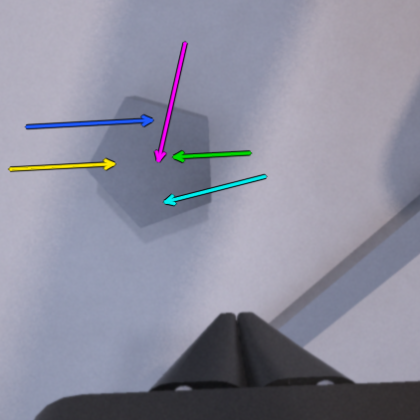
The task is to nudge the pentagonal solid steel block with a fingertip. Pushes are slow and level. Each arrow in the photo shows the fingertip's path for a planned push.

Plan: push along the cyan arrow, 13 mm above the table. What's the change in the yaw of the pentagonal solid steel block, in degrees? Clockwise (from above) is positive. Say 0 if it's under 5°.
47
